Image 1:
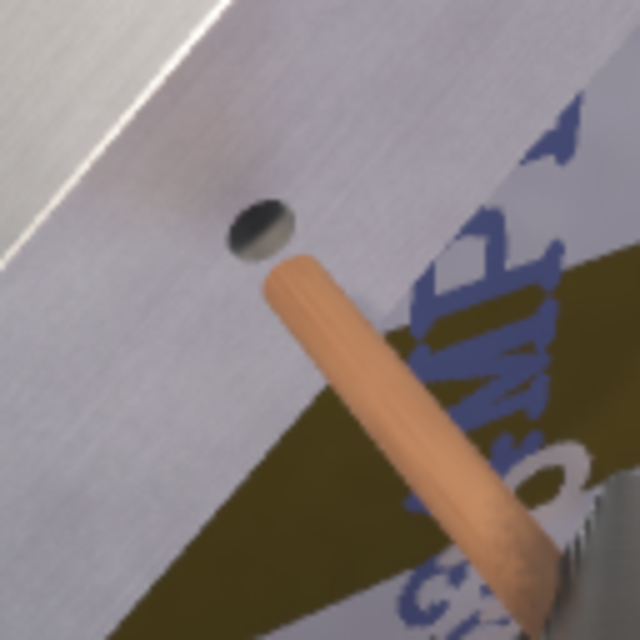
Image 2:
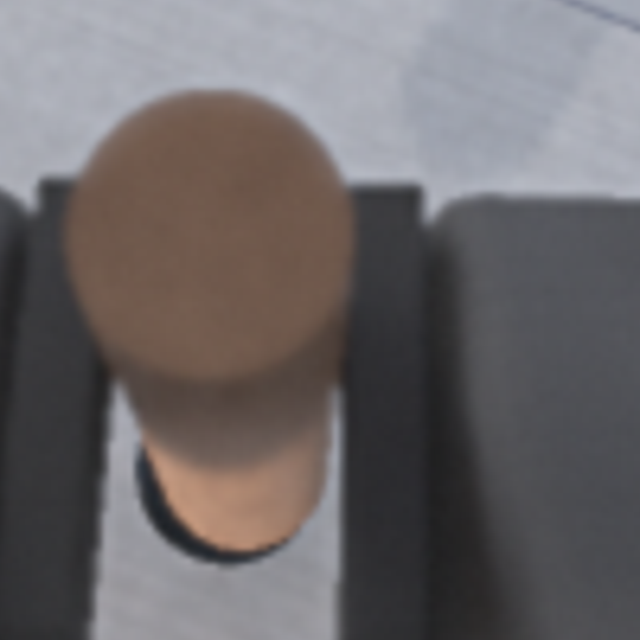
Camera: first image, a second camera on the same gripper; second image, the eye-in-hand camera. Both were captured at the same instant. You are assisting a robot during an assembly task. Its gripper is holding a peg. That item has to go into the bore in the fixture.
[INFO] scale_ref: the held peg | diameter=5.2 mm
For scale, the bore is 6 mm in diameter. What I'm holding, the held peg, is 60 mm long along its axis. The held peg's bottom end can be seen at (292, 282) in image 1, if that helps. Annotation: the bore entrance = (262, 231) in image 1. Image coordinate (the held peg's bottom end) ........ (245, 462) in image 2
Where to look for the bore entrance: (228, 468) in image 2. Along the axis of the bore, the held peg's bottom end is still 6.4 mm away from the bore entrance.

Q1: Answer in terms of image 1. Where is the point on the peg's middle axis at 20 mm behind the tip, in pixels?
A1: (421, 440)
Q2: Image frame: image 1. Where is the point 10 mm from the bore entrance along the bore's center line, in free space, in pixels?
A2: (319, 301)
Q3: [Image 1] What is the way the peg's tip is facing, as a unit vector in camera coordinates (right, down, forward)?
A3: [-0.59, -0.55, 0.59]
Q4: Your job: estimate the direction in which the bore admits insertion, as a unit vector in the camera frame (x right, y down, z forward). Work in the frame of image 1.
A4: [-0.59, -0.55, 0.59]
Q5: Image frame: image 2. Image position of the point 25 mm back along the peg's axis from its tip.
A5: (235, 394)
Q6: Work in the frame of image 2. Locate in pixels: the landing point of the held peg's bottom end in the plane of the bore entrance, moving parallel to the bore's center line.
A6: (247, 476)
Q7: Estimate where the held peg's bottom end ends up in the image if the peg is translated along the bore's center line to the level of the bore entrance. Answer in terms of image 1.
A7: (256, 237)
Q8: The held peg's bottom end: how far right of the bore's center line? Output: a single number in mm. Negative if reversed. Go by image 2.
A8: 0.6
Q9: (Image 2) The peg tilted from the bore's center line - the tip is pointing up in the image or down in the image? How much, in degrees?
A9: 0 degrees
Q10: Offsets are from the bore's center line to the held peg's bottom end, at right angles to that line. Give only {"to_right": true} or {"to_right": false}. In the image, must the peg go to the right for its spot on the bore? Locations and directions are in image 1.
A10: {"to_right": true}
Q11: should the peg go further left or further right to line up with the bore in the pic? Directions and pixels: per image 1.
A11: further right
